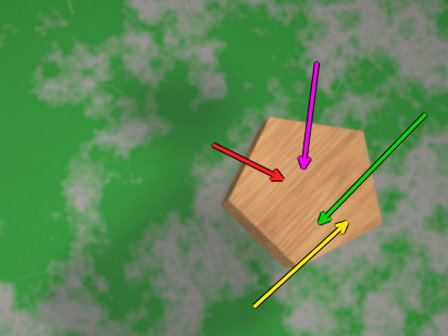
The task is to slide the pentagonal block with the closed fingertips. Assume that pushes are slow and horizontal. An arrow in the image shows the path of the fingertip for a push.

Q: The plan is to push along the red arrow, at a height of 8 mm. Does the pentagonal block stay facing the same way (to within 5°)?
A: Yes

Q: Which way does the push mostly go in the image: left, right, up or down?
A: right
